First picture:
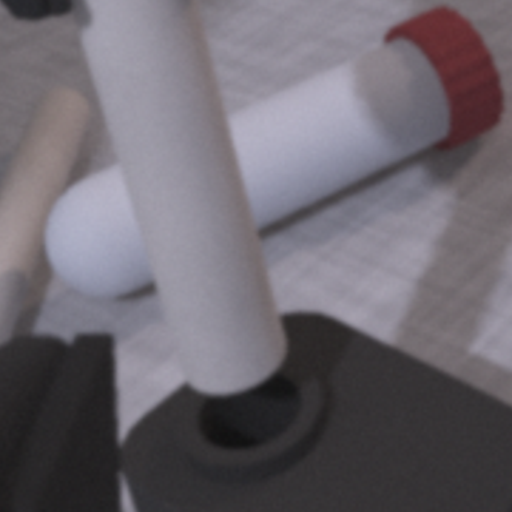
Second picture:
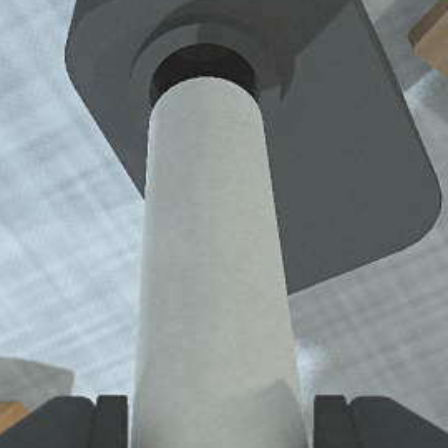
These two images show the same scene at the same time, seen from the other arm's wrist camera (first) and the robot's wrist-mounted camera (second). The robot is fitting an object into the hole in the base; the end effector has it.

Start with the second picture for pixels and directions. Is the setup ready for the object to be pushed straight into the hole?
Yes. It's lined up and straight, so guide it straight in.
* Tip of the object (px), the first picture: (234, 356)
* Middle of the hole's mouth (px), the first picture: (249, 409)
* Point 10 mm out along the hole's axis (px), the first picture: (234, 355)
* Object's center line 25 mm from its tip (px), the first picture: (192, 208)
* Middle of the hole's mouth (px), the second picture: (204, 93)
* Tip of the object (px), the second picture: (205, 128)
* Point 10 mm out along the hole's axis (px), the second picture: (205, 128)
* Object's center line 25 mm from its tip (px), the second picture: (210, 239)
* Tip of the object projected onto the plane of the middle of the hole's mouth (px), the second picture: (204, 93)
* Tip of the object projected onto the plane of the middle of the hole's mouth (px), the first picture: (249, 409)
